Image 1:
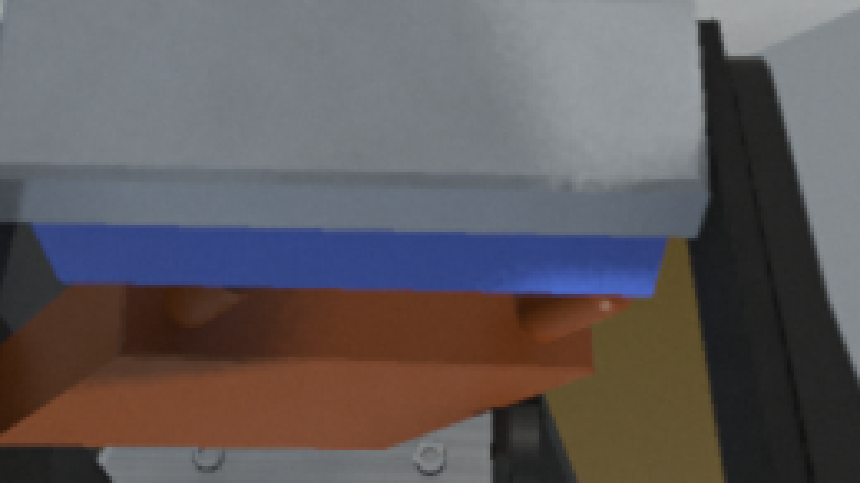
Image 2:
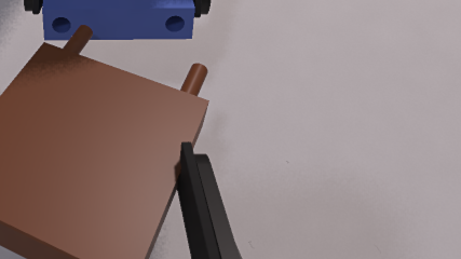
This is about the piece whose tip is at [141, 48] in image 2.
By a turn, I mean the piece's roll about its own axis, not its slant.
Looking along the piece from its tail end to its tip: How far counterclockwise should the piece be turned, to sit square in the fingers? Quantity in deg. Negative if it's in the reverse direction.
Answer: 4

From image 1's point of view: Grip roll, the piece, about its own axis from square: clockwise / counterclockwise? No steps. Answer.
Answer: Counterclockwise
